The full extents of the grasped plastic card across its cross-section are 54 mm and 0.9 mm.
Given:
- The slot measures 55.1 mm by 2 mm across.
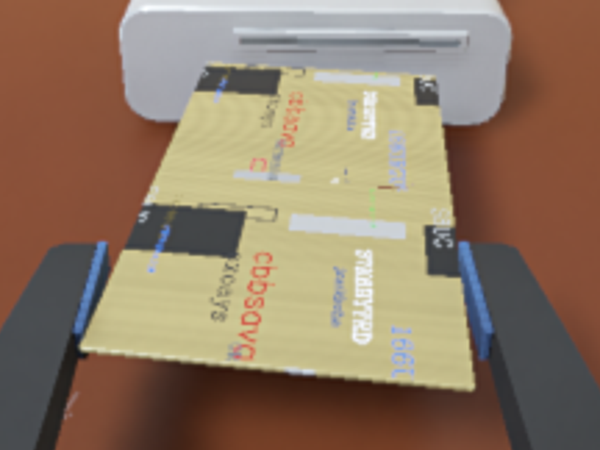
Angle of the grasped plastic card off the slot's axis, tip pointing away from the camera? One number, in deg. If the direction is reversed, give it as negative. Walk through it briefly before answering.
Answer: If it were straight, the grasped plastic card would be seen about 31° from end-on
It's seen about 28° from end-on
Its back end leans 31 - 28 = 3° towards the camera, so its tip points away from the camera
=> 3
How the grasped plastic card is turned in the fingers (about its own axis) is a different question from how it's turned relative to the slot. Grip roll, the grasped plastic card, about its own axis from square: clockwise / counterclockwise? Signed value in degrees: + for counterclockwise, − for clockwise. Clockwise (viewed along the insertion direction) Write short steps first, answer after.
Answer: Across its tip, its midline runs from (212, 63) to (429, 76)
Square in the fingers, that would run from (212, 64) to (429, 76)
So it's rolled about 0°
=> 0
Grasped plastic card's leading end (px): (319, 70)
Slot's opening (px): (350, 42)
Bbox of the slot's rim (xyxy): [242, 37, 458, 46]
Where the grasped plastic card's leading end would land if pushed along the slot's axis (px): (318, 41)
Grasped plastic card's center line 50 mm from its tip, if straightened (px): (325, 216)
